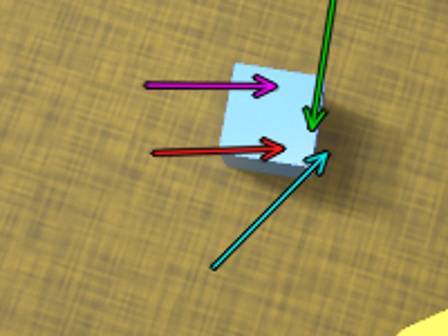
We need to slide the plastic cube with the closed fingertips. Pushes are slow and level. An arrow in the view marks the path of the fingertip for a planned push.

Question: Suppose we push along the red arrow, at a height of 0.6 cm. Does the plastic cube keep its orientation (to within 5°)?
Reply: No

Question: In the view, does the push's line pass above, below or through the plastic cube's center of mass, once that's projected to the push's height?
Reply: Below it

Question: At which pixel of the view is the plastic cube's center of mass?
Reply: [274, 123]

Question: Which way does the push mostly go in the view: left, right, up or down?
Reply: right

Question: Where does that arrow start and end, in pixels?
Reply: From [154, 153] to [281, 148]
